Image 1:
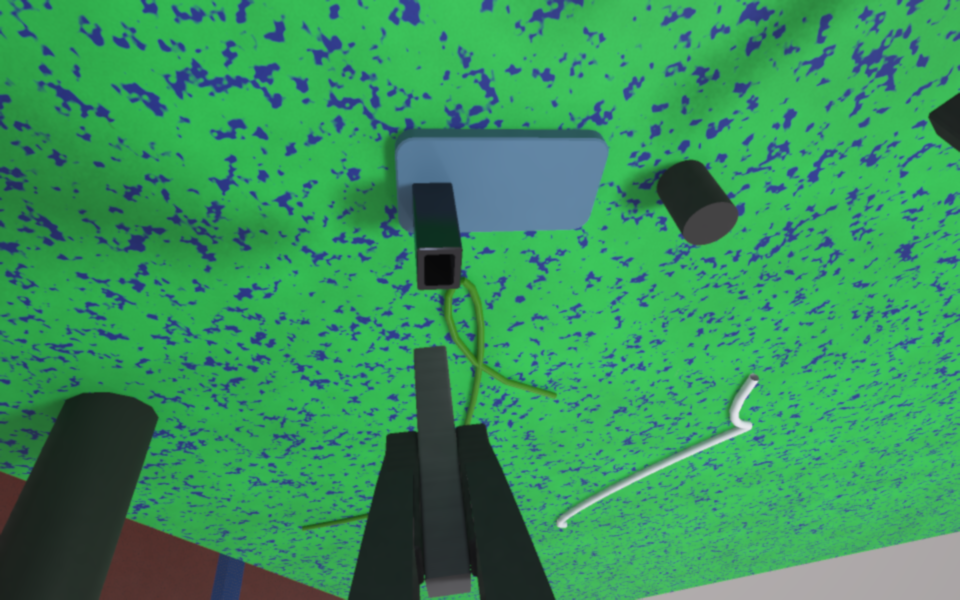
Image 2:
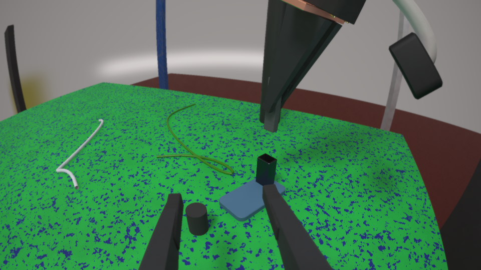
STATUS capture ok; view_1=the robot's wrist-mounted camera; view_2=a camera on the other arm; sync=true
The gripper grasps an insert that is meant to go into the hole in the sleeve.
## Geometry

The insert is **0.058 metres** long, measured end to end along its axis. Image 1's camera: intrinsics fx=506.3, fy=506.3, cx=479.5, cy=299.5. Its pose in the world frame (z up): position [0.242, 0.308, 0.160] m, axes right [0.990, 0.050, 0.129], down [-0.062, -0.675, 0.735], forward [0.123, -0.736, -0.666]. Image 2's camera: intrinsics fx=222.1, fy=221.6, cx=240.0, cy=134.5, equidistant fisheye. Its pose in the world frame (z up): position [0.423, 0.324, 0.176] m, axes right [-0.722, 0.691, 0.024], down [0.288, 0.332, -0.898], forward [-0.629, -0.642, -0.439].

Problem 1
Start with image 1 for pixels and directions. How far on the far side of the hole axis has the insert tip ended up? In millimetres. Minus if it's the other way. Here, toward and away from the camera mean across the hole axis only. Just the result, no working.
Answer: 2.8

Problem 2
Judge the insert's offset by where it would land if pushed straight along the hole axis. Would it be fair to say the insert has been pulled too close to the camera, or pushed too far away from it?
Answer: pushed

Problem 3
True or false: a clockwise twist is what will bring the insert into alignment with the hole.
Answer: True

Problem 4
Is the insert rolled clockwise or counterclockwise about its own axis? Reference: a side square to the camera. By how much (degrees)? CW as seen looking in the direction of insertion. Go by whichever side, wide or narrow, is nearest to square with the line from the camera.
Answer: 0°

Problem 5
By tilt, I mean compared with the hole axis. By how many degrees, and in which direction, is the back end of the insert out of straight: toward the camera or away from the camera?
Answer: 2°, toward the camera

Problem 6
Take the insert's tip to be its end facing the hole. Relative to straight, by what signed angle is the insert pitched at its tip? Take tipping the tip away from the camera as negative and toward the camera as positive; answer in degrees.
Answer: -2°
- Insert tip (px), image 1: (431, 361)
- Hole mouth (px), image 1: (439, 270)
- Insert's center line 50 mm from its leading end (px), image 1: (446, 547)
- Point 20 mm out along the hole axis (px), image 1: (444, 317)
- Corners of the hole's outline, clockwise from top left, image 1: (423, 254), (455, 253), (453, 285), (424, 286)
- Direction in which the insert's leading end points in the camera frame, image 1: [-0.13, -0.71, 0.69]
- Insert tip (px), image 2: (270, 129)
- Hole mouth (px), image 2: (267, 158)
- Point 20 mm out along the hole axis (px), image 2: (268, 142)
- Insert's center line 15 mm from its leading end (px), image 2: (271, 117)
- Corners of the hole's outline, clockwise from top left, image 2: (259, 157), (265, 154), (274, 159), (269, 162)
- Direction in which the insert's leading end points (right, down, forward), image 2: [-0.05, 0.89, 0.46]
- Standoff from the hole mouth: 33.5 mm
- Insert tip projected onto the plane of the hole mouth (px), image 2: (268, 155)
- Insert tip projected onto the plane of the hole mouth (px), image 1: (424, 277)
